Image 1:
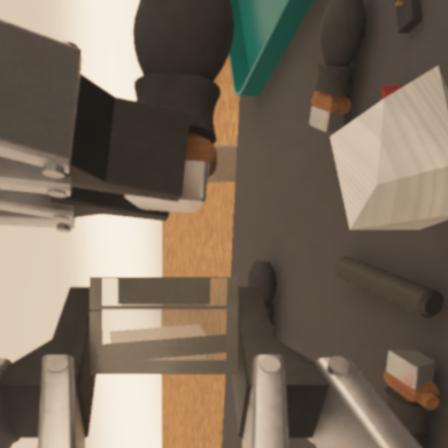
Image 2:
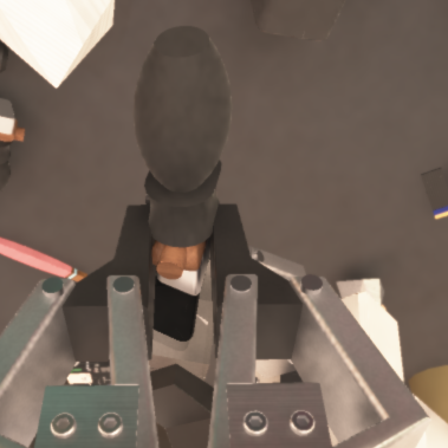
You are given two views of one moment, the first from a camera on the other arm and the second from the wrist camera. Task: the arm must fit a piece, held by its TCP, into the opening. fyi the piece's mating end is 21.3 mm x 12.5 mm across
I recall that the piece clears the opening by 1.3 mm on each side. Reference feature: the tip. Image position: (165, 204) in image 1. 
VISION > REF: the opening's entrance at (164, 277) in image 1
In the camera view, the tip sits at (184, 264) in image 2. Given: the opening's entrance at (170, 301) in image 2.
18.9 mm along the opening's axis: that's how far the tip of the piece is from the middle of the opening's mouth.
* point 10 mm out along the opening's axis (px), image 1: (164, 239)
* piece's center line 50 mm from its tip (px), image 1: (184, 23)
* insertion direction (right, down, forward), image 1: [0.00, 1.00, 0.06]
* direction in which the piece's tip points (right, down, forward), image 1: [-0.10, 0.99, -0.08]
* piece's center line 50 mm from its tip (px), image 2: (182, 104)
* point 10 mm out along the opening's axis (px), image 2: (174, 282)
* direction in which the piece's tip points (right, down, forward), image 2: [0.00, 0.72, 0.70]
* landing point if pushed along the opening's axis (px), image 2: (177, 301)
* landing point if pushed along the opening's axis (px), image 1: (165, 277)
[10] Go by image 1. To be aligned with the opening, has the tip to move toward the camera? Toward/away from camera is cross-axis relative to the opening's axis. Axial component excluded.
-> no
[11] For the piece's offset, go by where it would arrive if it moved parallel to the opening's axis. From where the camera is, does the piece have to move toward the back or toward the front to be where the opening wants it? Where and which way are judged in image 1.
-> back
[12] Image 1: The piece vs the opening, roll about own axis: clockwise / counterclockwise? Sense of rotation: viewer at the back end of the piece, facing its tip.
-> clockwise
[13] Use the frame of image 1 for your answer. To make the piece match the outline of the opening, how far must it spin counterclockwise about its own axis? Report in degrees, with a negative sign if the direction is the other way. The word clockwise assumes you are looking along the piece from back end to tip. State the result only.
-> 5.3
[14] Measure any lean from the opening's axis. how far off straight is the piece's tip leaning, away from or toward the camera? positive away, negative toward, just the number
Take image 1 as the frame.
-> -7.9°
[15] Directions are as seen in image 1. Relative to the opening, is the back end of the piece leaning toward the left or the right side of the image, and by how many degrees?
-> Toward the right side, 5.7 degrees
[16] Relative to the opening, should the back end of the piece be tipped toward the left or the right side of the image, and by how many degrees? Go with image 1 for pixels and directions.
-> Toward the left side, 5.7 degrees
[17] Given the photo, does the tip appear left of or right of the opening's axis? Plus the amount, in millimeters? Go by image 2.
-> right, 1.9 mm
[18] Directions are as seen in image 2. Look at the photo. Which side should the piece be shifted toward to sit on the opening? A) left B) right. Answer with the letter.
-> A
